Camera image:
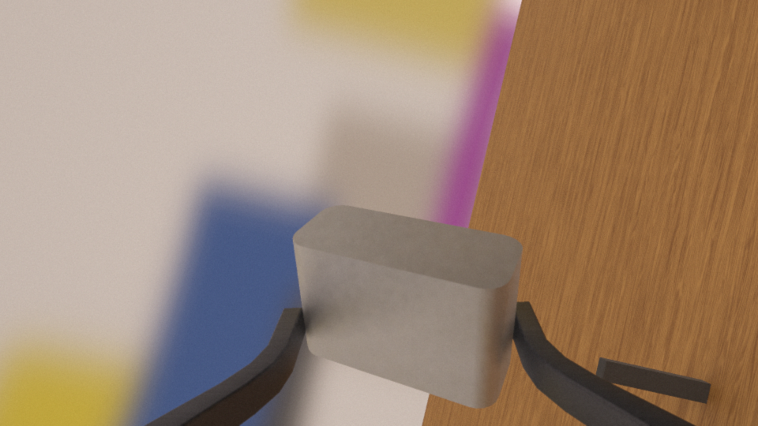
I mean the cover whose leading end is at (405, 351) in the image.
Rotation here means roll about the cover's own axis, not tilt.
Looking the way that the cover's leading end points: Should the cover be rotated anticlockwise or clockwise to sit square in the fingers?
anticlockwise
